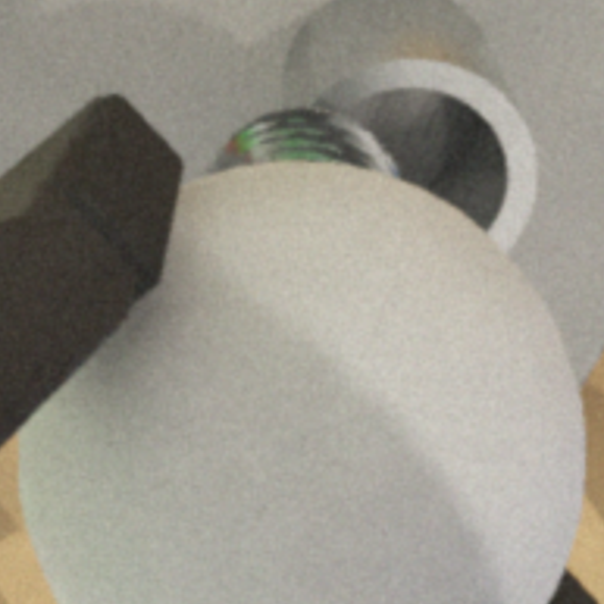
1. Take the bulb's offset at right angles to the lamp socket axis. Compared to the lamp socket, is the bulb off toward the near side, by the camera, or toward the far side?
Toward the near side, 4.1 mm.

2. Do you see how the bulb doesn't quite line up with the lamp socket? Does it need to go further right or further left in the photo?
It needs to go further right.

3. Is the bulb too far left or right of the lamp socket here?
left
